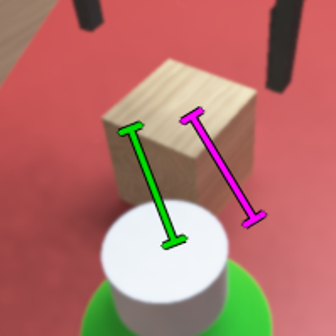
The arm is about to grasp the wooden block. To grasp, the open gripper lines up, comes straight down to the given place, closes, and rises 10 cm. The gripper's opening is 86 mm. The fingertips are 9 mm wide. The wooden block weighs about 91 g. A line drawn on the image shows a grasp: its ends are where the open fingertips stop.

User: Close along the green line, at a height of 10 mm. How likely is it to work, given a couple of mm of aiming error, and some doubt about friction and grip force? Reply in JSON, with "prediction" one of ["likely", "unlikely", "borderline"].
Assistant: {"prediction": "unlikely"}
